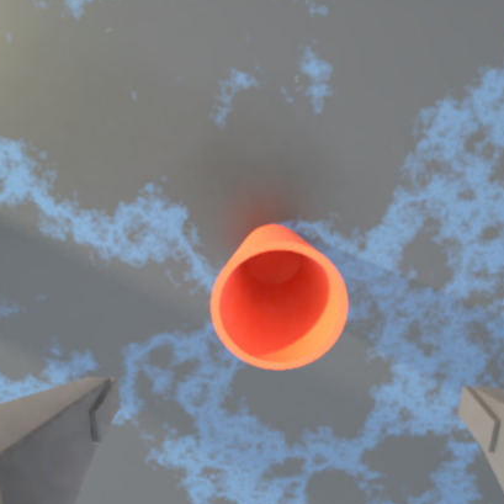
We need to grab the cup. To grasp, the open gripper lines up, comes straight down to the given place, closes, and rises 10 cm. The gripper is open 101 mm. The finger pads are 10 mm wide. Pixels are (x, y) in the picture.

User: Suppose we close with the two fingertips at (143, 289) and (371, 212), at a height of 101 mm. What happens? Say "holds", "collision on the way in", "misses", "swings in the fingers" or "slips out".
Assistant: misses
